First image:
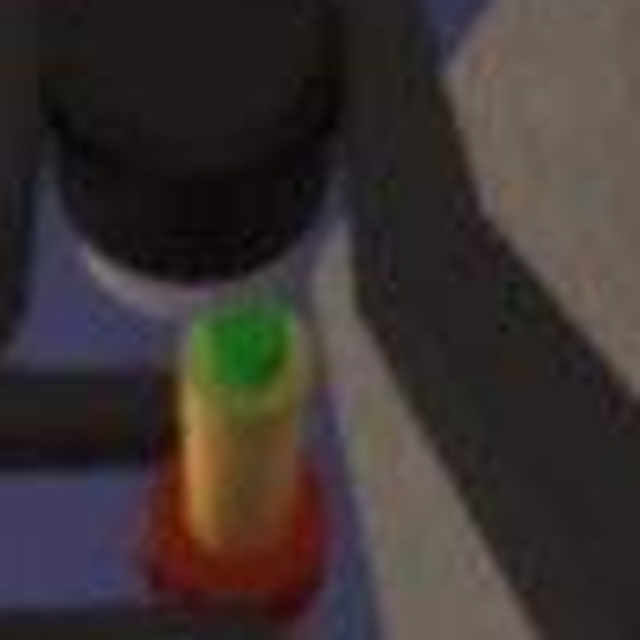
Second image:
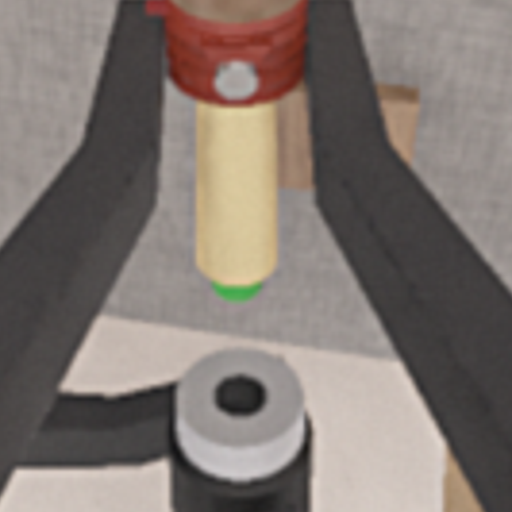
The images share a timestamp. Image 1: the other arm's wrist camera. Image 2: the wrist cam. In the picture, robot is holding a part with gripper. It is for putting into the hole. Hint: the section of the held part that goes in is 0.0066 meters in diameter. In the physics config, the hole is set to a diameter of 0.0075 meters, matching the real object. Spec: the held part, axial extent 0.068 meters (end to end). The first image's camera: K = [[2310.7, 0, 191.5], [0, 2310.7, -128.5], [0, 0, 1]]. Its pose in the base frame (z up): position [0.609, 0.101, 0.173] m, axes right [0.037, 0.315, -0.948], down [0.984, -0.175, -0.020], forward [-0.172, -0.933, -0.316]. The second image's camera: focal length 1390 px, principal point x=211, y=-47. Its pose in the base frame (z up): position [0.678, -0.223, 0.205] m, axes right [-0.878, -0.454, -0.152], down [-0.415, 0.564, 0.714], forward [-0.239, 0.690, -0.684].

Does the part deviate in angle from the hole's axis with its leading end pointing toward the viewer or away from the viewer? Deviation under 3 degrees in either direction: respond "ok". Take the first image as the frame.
ok
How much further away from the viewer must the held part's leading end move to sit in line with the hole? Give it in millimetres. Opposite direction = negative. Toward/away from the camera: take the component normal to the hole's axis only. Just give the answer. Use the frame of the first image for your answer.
0
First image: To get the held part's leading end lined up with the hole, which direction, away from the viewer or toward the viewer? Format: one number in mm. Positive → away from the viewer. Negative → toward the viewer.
0
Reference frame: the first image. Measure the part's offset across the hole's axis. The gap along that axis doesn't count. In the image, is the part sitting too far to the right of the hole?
Yes
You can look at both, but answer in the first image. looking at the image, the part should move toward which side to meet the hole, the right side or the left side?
the left side
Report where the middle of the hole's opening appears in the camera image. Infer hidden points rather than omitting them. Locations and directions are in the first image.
x=191, y=216
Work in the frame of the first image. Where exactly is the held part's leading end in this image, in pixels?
x=247, y=323
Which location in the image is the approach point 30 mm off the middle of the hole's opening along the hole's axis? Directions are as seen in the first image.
x=191, y=402
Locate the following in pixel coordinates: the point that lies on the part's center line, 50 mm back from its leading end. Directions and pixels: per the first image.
x=237, y=575
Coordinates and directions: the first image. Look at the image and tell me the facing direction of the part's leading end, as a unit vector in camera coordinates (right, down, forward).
[0.00, -0.63, -0.77]
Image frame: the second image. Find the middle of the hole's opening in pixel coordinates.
x=240, y=395
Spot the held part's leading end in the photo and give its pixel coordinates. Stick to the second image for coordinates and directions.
x=237, y=284
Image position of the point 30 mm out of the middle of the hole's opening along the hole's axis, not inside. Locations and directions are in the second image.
x=239, y=227
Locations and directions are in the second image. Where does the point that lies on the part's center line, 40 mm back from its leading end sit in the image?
x=235, y=33
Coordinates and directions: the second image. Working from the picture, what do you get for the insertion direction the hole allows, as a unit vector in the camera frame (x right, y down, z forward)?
[0.01, 0.86, 0.52]
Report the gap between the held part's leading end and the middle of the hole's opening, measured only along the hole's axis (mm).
16 mm
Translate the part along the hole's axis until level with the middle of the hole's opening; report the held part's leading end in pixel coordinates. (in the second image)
x=237, y=370
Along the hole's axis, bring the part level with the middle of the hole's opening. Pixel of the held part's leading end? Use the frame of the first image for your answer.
x=251, y=218
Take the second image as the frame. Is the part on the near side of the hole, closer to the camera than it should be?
No
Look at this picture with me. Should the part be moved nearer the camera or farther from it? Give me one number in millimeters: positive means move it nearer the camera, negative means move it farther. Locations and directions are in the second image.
+4 mm
